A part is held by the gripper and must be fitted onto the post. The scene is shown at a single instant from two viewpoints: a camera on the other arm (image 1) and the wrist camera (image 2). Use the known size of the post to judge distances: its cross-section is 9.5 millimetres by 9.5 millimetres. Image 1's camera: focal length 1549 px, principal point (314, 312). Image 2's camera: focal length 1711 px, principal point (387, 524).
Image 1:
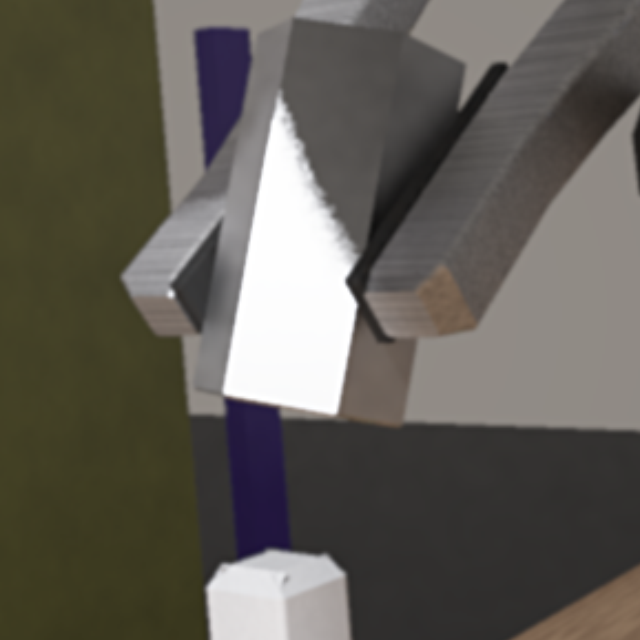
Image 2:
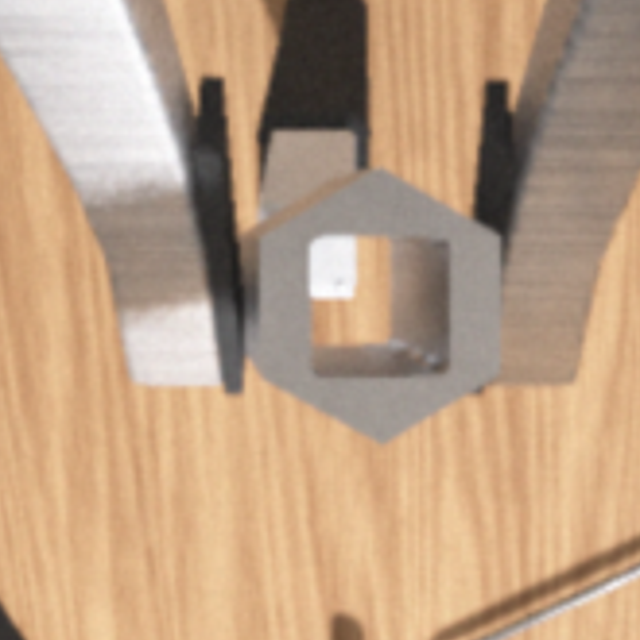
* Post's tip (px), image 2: (305, 256)
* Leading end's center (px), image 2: (334, 289)
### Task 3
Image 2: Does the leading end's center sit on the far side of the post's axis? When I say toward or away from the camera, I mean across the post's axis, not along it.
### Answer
No
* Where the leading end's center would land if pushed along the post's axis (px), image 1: (307, 561)
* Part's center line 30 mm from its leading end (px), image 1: (353, 86)
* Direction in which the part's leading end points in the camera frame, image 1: [-0.18, 0.98, -0.05]
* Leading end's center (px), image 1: (295, 408)
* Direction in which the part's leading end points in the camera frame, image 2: [-0.13, -0.17, 0.98]
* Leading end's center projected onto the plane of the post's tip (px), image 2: (336, 245)
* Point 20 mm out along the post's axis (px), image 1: (257, 346)
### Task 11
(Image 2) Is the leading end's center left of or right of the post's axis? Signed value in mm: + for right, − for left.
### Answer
3
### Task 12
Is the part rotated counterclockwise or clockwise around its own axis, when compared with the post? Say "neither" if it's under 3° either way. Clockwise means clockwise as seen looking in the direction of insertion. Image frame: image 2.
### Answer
neither
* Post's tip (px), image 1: (274, 561)
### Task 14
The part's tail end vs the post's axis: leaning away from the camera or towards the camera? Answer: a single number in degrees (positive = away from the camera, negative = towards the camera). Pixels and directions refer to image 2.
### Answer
-16
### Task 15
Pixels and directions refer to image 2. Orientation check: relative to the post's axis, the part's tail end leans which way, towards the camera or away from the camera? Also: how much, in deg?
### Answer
Towards, 16°
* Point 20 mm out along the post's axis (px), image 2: (299, 322)
